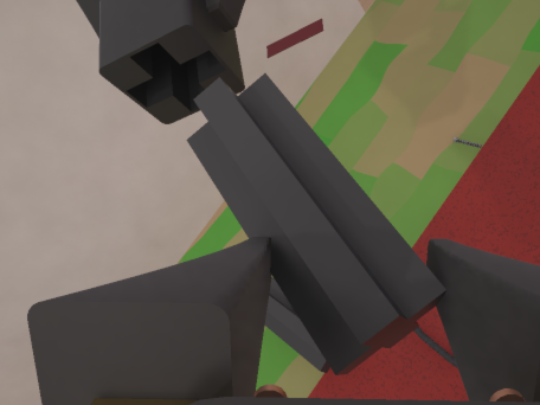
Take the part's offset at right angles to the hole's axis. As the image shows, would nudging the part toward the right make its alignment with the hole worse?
Yes
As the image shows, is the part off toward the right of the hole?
Yes
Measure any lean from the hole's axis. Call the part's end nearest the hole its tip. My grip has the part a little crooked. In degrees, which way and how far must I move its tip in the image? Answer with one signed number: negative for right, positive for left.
-21°
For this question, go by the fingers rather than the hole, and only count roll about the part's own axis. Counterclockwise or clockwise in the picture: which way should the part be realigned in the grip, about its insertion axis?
clockwise
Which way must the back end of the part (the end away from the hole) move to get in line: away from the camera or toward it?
Away from the camera
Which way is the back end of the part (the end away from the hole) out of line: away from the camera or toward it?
Toward it
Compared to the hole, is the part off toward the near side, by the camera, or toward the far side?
Toward the near side, 3.5 mm.
